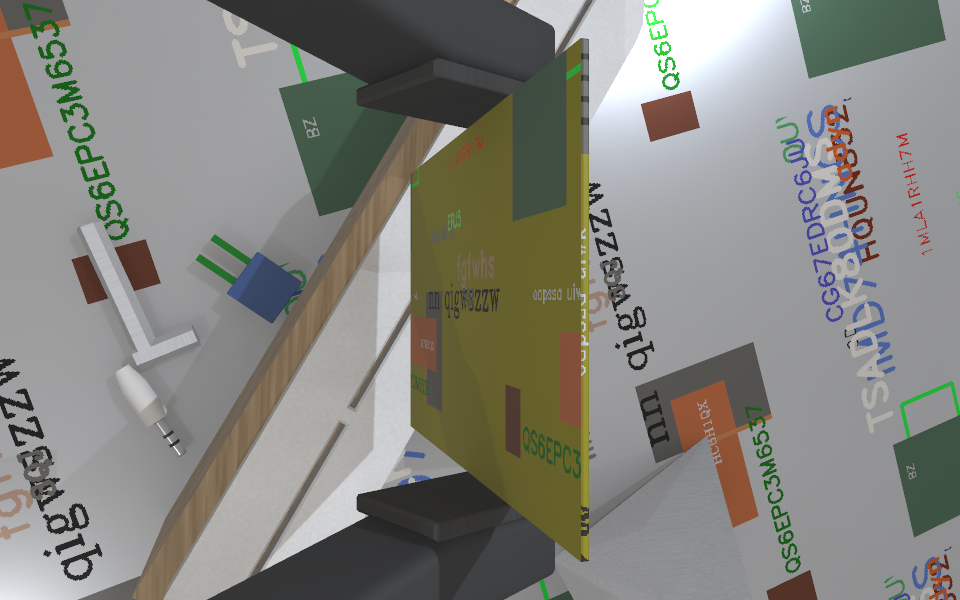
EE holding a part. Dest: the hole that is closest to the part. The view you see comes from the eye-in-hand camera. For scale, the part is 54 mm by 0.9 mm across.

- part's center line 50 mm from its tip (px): (481, 299)
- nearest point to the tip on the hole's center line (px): (422, 305)

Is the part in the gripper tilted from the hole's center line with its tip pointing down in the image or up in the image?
down

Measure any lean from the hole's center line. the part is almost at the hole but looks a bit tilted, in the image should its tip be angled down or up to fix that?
its tip should be angled up.
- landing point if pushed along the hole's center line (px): (404, 298)
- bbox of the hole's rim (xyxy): [351, 203, 473, 405]
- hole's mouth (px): (413, 303)
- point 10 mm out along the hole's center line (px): (421, 305)

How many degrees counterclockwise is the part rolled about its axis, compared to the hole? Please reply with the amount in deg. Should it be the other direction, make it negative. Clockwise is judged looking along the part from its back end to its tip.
+30

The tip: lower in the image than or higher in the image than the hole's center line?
higher

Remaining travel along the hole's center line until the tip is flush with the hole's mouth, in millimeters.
Can't tell exactly from nearly end-on: probably 3 to 21 mm. A side view would settle it.
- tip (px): (412, 299)

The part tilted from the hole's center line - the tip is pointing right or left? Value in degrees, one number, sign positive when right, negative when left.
-1

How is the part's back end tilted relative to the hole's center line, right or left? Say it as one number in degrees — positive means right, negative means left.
+1
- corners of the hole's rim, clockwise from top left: (467, 203), (473, 207), (357, 405), (351, 403)
